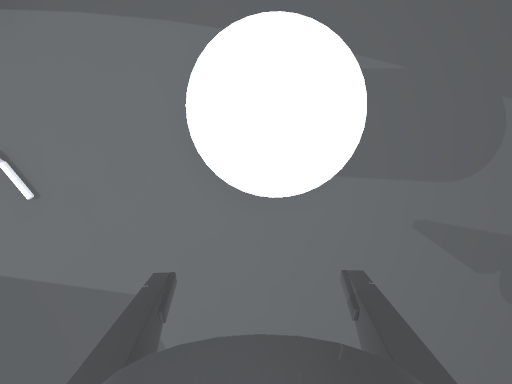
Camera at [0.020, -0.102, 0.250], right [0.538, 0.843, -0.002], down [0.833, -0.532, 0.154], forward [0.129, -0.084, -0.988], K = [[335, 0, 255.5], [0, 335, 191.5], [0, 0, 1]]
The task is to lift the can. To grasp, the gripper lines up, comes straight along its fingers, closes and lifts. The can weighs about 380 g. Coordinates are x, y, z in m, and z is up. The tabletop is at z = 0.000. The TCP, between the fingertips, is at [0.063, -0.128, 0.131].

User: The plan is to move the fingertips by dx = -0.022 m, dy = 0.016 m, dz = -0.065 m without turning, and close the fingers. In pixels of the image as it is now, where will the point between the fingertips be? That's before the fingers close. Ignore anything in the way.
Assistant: [260, 180]

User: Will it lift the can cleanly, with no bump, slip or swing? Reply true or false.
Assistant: false
